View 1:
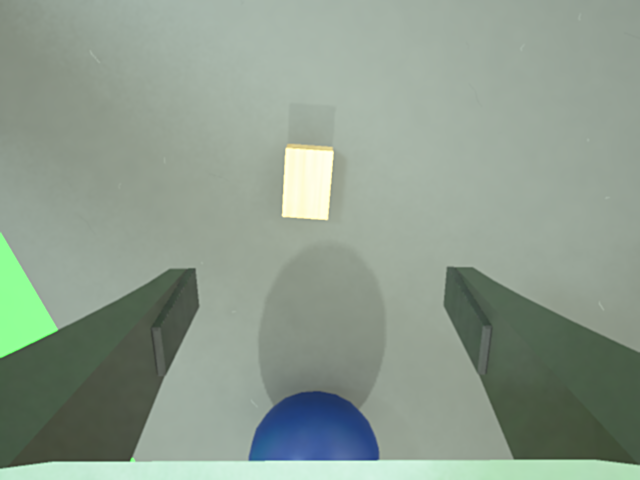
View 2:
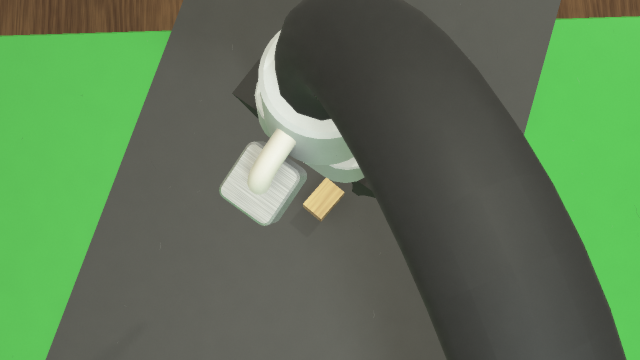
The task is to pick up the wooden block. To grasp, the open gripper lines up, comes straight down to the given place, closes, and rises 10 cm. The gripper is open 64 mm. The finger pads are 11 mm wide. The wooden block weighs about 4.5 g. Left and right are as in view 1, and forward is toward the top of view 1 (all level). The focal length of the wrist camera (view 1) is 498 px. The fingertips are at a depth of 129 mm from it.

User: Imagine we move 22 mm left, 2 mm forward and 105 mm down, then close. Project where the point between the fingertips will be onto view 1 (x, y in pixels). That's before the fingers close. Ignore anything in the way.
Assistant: (272, 182)

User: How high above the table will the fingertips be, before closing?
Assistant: 5 mm

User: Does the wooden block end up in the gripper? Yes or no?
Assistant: Yes
